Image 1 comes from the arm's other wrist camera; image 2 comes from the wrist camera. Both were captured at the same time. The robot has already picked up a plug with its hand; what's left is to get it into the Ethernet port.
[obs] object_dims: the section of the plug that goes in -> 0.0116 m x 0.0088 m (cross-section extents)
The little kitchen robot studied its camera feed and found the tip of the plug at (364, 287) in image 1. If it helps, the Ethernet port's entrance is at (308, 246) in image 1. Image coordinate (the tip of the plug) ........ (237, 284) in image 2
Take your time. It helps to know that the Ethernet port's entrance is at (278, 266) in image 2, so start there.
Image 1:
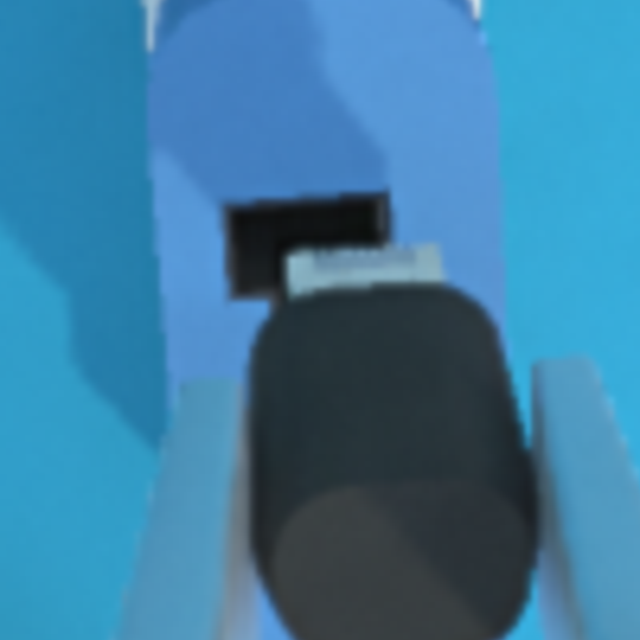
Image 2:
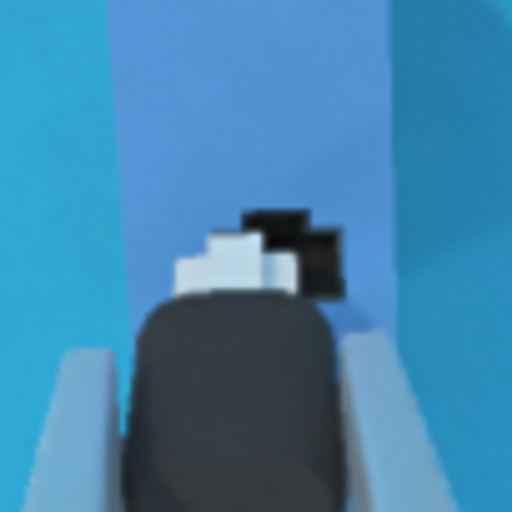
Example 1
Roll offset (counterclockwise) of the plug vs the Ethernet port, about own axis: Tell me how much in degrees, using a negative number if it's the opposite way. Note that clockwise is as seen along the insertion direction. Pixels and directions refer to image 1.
0
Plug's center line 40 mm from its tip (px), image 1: (400, 556)
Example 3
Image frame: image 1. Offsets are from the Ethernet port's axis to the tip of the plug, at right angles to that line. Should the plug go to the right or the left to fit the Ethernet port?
It should go to the left.
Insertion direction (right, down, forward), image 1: [-0.08, -0.26, 0.96]
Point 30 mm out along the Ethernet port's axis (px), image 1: (322, 421)
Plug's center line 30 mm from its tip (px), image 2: (234, 444)
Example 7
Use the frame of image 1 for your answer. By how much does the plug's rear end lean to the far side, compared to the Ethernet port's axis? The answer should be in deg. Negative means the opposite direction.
0
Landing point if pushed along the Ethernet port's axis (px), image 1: (360, 256)
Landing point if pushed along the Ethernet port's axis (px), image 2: (238, 257)
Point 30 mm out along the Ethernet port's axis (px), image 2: (283, 417)
